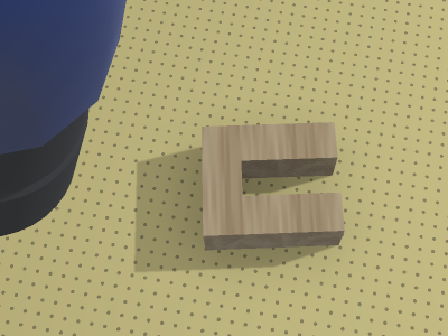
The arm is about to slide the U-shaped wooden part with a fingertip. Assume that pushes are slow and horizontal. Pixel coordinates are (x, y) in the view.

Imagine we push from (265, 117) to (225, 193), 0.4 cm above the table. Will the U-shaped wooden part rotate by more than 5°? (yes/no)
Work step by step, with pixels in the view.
In the view, it goes mostly down.
The center of mass is at (264, 186). Projected to the push's height, it's at (264, 192).
The push's line passes left of the center of mass.
Pushing down, left of the center of mass, turns it counterclockwise.
Answer: yes
